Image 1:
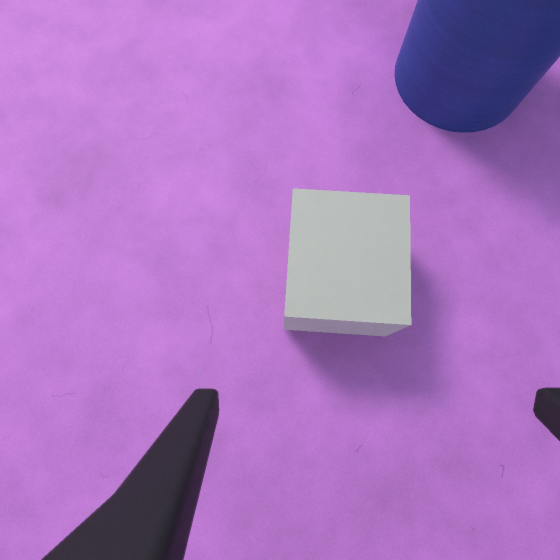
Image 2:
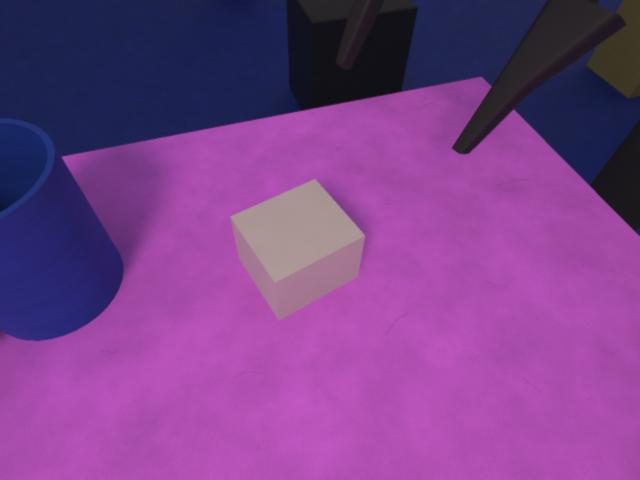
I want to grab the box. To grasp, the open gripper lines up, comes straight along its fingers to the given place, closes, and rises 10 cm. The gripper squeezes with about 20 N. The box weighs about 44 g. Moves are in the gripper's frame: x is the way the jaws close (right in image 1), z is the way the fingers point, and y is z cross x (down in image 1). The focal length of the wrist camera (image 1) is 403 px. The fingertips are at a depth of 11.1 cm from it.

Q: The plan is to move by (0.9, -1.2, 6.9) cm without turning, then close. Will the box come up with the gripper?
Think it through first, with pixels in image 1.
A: Open fingertips: (262, 288) and (463, 287)
Their height above the table: 6.0 cm
Way in: clear.
Between the pads: nothing. They close 1.1 cm short of it.
Answer: No.

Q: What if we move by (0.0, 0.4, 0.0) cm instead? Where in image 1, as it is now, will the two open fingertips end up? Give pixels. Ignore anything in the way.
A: (219, 415) and (532, 414)

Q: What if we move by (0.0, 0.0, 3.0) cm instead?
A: (231, 352) and (481, 351)

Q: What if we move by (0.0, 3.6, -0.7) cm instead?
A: (221, 526) and (527, 526)

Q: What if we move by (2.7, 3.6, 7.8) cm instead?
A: (301, 375) and (480, 375)
